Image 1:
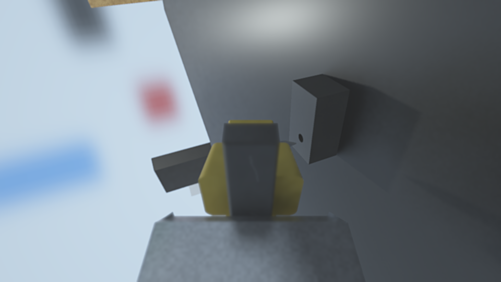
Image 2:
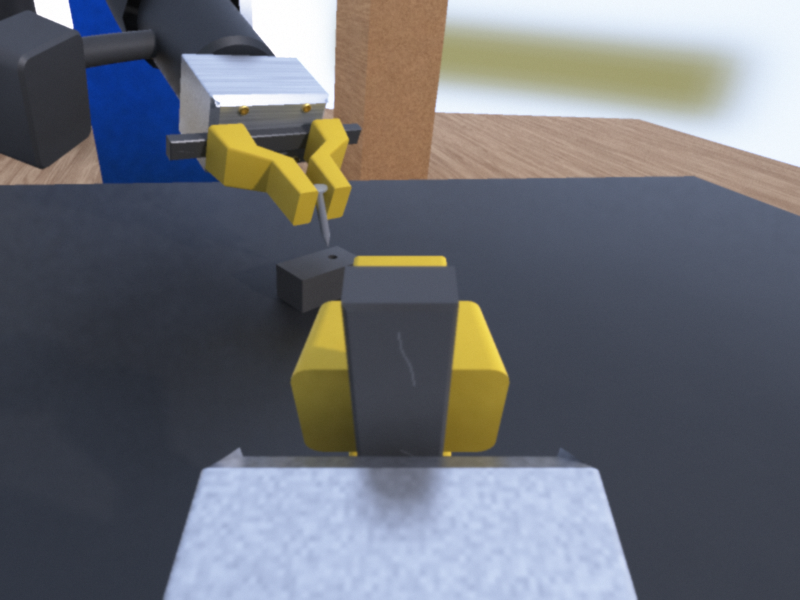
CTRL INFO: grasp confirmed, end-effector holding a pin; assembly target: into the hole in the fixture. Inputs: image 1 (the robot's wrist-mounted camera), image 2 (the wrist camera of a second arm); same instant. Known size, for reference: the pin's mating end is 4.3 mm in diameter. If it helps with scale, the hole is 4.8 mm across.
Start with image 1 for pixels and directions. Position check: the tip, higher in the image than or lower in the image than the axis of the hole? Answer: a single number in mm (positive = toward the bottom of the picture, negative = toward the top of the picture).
+1.9

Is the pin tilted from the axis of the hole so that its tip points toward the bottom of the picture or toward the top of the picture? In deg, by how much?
Can't tell exactly from this view: somewhere between 5.0° up and 26.0° down. A closer look or another angle would help.

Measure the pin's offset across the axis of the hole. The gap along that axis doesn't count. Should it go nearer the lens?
No

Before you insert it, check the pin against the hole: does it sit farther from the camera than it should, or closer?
Closer

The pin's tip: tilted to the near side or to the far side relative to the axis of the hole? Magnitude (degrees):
Hard to tell from this view: somewhere between 1.0° to the near side and 29.0° to the far side. A closer look or another angle would help.
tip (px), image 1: (296, 143)
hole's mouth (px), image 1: (300, 138)
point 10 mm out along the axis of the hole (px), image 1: (283, 143)
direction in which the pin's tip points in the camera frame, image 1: [0.90, -0.11, 0.42]
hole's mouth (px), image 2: (332, 257)
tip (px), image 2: (327, 246)
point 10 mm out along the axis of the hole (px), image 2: (333, 238)
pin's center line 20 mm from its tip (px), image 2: (321, 210)
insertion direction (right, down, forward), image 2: [-0.09, 0.87, 0.49]
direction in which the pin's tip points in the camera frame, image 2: [0.07, 0.80, 0.59]
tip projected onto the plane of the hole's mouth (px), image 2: (327, 254)
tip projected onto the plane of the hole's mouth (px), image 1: (304, 140)

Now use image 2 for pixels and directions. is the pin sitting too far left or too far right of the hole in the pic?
too far left
